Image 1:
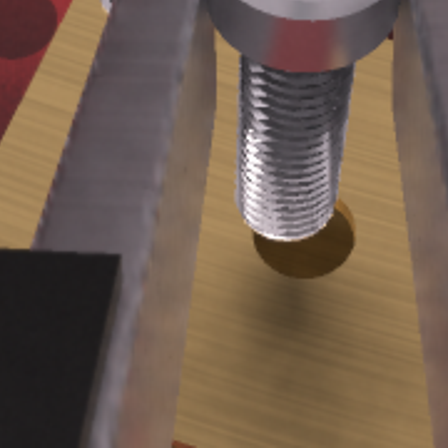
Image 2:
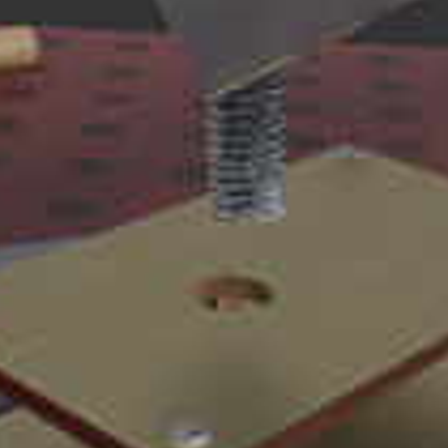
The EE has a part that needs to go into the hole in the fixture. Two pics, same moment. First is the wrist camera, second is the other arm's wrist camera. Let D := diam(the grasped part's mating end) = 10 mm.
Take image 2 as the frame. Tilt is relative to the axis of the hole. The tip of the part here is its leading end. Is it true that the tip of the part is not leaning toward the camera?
No
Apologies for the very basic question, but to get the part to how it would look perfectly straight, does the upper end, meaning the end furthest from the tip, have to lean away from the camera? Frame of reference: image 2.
No
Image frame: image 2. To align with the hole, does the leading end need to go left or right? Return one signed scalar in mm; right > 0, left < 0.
-1.3
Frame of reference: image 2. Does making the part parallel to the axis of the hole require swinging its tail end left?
no
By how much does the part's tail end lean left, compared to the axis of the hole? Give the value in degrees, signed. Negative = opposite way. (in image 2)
4
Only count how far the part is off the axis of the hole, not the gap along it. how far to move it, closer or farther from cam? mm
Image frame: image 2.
farther, 2.6 mm
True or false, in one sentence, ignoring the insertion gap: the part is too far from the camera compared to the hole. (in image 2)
False, it is not too far from the camera.
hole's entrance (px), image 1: [304, 231]
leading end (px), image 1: [285, 199]
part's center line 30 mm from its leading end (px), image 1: [300, 17]
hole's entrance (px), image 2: [232, 293]
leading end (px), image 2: [247, 211]
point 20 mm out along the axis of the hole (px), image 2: [240, 154]
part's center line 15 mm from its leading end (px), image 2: [245, 97]
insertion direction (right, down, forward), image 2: [-0.05, 0.92, 0.40]
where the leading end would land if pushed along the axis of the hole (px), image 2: [241, 303]
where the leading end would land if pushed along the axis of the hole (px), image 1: [285, 250]
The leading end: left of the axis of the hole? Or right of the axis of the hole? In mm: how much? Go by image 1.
left, 1.9 mm
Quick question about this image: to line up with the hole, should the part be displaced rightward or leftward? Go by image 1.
It should be displaced rightward.
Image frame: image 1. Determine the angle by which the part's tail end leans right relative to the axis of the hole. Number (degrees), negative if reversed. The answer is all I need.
2
